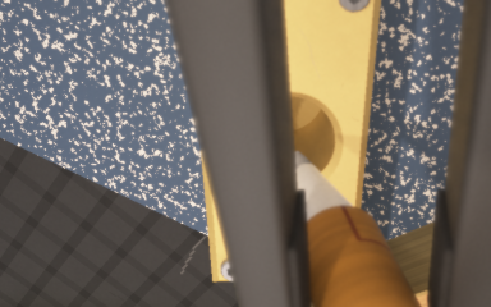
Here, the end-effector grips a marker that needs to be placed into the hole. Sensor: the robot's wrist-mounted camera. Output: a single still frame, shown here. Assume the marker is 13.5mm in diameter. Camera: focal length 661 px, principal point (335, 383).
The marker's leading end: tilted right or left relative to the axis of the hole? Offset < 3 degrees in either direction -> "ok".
Left
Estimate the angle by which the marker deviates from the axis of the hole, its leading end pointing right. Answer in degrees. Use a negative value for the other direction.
-9
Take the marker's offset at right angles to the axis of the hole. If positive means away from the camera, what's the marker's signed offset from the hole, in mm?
-7.1 mm
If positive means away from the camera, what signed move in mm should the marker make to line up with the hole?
+7.1 mm
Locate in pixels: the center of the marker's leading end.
(297, 154)
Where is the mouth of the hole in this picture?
(290, 146)
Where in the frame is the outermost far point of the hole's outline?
(294, 187)
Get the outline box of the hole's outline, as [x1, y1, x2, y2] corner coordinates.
[243, 99, 335, 187]
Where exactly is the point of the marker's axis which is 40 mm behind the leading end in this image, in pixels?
(355, 284)
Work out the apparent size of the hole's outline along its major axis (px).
92 px
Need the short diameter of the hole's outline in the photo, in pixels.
88 px
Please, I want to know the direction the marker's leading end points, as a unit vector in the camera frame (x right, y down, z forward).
[-0.25, -0.70, 0.67]
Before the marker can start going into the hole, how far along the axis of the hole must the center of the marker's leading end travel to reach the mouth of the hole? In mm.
18.0 mm
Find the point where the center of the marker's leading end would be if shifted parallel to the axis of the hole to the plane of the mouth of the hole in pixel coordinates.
(292, 112)
